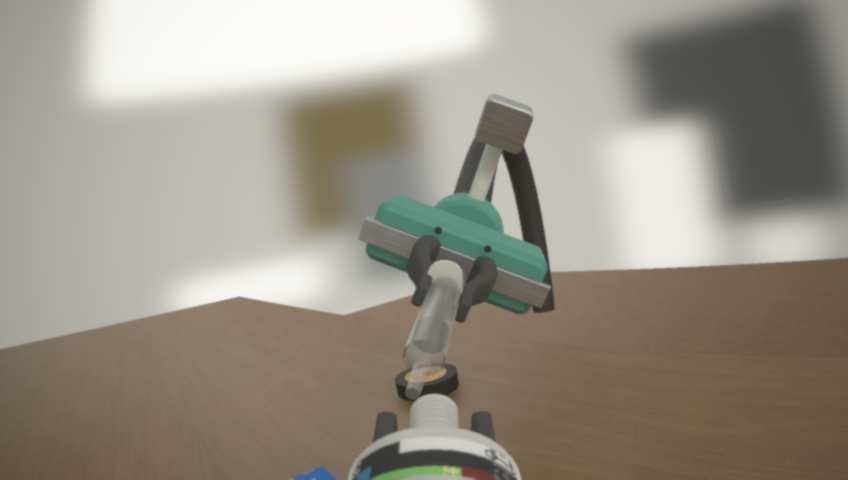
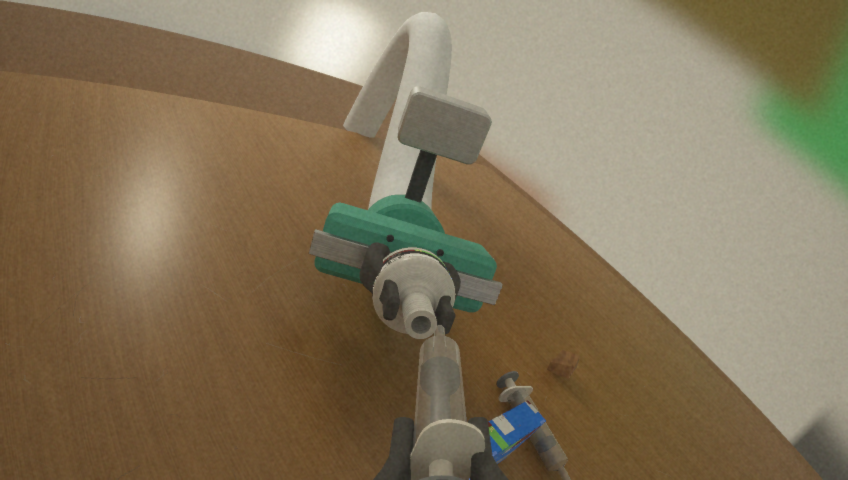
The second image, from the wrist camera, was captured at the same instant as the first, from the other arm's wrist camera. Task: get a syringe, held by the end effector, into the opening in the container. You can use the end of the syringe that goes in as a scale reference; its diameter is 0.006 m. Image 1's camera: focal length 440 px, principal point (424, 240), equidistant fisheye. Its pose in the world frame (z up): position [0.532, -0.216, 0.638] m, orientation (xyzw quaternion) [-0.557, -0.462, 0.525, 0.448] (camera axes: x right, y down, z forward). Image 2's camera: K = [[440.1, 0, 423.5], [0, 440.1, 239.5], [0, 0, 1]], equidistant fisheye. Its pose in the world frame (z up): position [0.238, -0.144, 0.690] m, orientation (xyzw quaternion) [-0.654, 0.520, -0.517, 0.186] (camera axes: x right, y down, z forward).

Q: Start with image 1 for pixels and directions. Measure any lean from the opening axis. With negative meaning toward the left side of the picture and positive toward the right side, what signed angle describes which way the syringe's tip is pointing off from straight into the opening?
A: -8°
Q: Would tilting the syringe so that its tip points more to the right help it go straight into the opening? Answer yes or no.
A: yes
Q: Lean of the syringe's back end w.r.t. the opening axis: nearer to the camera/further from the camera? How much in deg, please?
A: 0 degrees
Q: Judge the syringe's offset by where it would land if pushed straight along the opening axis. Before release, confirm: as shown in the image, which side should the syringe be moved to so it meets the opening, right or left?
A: Right
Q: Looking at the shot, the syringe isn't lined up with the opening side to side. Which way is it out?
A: Left
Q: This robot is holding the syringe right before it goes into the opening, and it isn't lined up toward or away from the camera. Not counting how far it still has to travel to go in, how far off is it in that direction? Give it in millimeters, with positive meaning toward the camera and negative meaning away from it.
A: +3 mm
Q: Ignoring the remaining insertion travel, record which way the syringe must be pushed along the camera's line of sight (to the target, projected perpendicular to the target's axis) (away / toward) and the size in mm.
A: Away, 3 mm
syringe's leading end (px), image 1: (412, 393)
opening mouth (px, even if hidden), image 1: (434, 412)
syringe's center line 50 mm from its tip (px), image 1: (433, 327)
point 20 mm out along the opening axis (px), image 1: (434, 378)
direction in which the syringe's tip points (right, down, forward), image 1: [-0.16, 0.27, -0.95]
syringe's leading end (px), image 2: (439, 329)
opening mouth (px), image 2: (421, 324)
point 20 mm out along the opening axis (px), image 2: (426, 345)
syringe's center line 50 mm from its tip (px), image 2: (440, 387)
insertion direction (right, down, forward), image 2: [-0.11, -0.26, 0.96]
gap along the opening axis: 7 mm
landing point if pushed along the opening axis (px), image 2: (437, 323)
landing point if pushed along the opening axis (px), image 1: (411, 405)
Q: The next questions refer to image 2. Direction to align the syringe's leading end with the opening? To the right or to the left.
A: left
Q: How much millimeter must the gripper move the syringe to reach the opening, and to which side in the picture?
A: 8 mm to the left
